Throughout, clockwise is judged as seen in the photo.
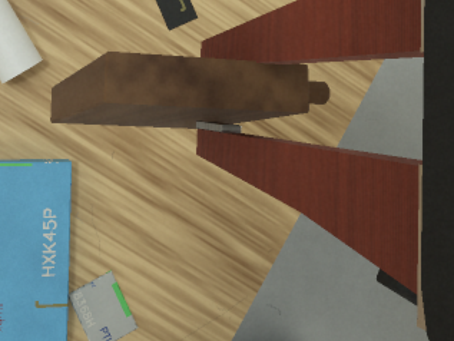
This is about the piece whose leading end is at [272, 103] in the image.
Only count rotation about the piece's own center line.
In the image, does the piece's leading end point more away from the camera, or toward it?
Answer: away
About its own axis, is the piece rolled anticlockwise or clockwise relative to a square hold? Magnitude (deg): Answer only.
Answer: anticlockwise, 6°
